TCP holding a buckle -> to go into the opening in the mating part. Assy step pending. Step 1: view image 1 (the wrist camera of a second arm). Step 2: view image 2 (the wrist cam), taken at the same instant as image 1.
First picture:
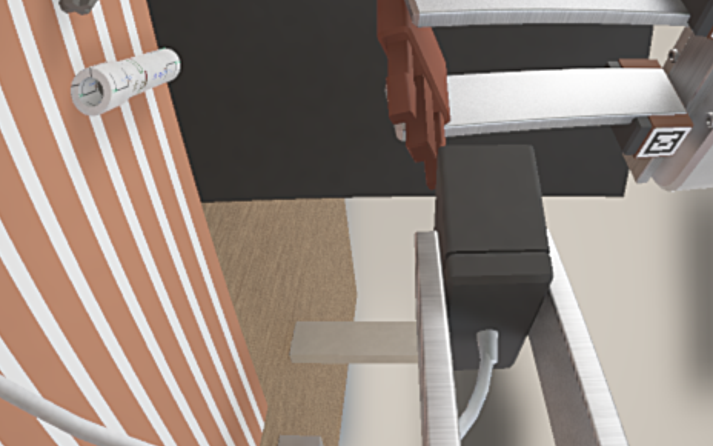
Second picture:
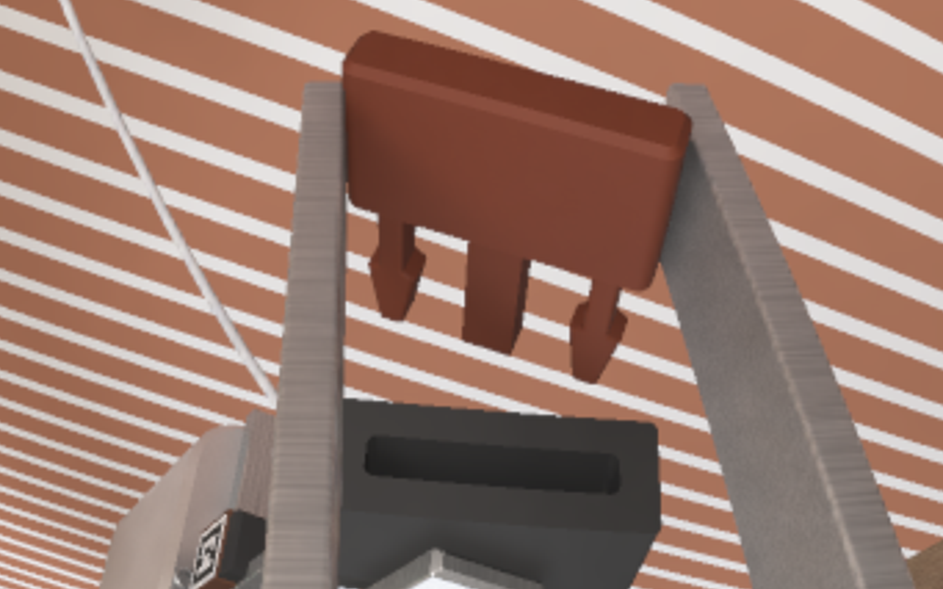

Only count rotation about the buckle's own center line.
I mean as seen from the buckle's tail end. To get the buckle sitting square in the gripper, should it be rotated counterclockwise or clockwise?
Counterclockwise
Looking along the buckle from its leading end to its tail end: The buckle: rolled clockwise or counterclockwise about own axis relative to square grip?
Counterclockwise
